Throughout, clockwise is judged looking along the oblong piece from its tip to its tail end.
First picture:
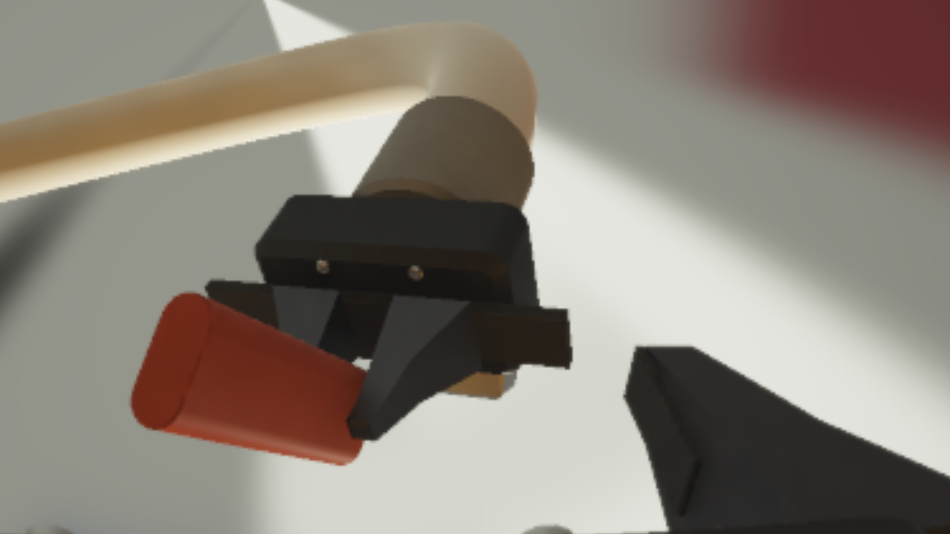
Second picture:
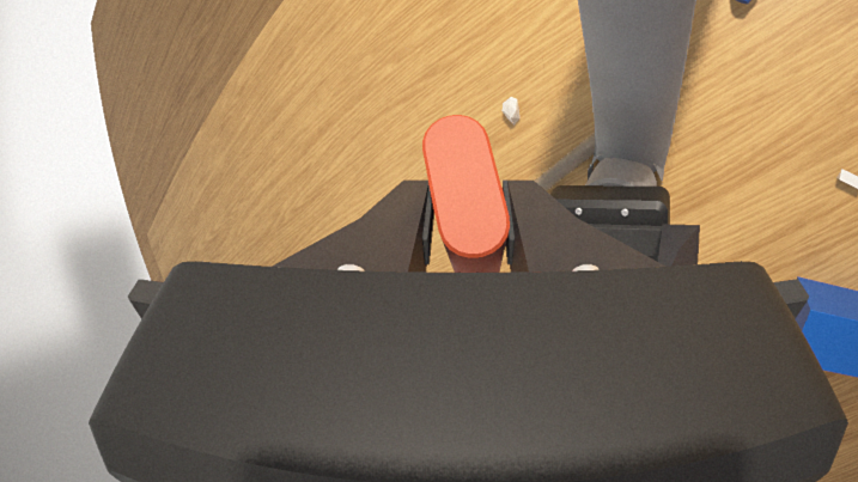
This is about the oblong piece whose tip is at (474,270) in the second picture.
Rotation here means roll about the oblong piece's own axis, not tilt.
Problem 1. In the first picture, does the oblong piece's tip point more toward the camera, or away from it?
Toward
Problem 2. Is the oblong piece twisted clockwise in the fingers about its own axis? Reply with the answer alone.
Yes
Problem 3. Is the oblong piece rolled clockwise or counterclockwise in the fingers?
Clockwise
